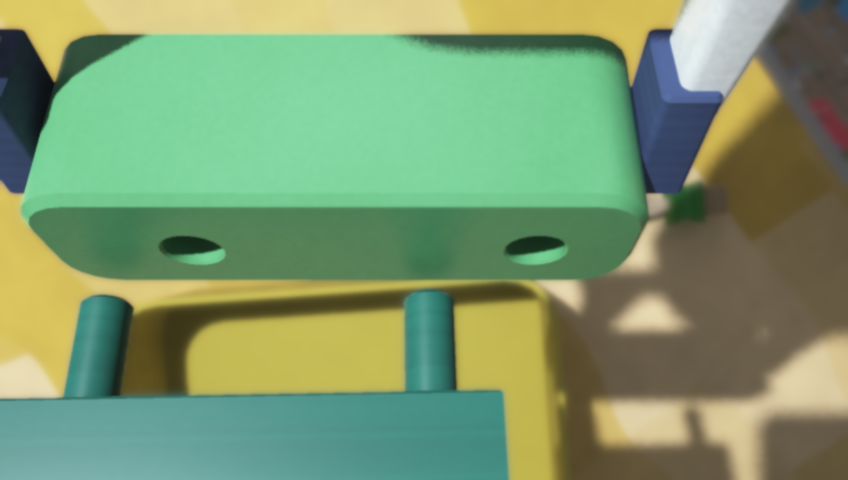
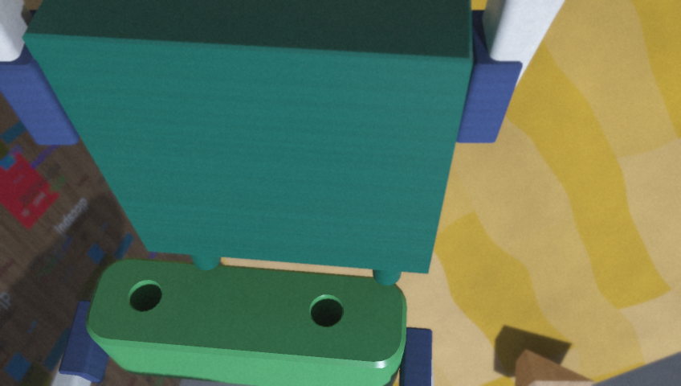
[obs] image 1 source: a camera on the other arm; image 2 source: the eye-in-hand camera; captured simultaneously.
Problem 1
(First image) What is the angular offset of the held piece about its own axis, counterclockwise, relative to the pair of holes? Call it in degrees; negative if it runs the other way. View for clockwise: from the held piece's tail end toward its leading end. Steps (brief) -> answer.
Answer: Across its leading end, its midline runs from (83, 301) to (452, 296)
Matched to the pair of holes, that would run from (84, 302) to (453, 295)
So it's rolled about 1° clockwise
=> -1

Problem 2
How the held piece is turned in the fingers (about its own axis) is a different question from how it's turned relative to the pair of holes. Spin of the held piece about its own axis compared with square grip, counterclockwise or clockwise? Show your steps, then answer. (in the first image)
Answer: Across its leading end, its midline runs from (83, 301) to (452, 296)
Square in the fingers, that would run from (92, 309) to (452, 288)
So it's rolled about 6° clockwise
=> clockwise

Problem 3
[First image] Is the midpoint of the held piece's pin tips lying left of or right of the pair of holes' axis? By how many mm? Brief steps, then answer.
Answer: Leading end at (269, 299), pair of holes at (364, 250)
Gap along the axis ≈ 2.3 mm
Pushed straight in, it lands at (271, 281)
Its miss has a component of 90.3 px left
Scale that way ≈ 8.76 px/mm
Offset = 90.3 / 8.76 = 10.3 mm
=> left, 10.3 mm

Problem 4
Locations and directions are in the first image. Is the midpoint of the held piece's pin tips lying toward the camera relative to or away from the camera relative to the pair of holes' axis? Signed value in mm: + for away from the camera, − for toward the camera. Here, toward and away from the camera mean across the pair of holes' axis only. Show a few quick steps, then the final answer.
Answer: The first image: leading end at (269, 299), pair of holes at (364, 250)
The second image: leading end at (296, 266), pair of holes at (235, 303)
Let g be the gap along the axis, d the offset away from the first image's camera, and s the offset to the right in the first image
s ≈ -10.3 mm
In the first image it looks 6.2 mm out along the axis: 0.9 g + 0.44 d + 0.03 s = 6.2
In the second image it looks 14.4 mm across the axis (right is positive): 0.62 d - 0.78 s = 14.4
Solving: g = 2.2 mm, d = 10.3 mm
=> 10.3

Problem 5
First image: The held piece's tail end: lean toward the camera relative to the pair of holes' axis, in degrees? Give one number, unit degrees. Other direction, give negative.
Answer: -1
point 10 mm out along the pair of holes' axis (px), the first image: (360, 336)
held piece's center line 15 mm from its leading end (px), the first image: (260, 425)
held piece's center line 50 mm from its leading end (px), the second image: (267, 105)
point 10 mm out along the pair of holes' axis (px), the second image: (227, 283)
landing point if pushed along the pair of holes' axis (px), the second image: (297, 271)
